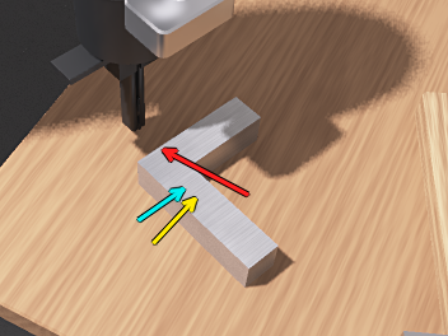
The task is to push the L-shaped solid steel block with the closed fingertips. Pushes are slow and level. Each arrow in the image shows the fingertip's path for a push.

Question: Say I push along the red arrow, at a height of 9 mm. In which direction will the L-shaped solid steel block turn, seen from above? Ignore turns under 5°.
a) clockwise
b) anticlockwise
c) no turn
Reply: b
